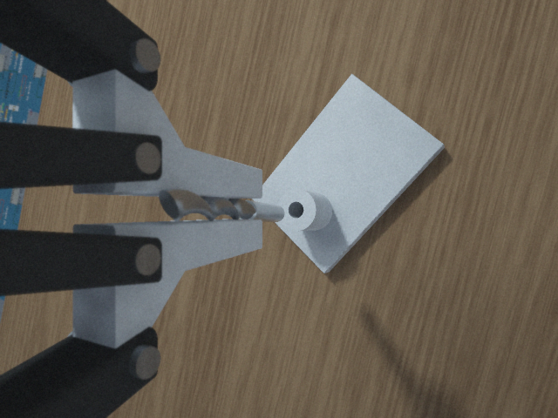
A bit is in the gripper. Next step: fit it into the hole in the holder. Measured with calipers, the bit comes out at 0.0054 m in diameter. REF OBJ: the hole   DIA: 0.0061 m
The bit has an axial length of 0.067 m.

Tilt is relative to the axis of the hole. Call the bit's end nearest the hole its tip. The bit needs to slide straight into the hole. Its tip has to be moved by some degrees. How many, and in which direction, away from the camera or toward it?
11 degrees, toward the camera.
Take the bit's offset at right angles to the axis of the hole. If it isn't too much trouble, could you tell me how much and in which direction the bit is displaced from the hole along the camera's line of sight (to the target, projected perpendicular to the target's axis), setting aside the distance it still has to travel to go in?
2.4 mm toward the camera
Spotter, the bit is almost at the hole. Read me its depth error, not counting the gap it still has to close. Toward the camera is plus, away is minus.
+2.4 mm
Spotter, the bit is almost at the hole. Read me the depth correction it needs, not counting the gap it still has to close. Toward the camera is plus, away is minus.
-2.4 mm
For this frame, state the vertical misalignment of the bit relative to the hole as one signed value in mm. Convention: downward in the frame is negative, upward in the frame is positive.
-1.7 mm
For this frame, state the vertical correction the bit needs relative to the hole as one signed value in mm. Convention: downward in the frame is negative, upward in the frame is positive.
+1.7 mm
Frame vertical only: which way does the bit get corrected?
Toward the top
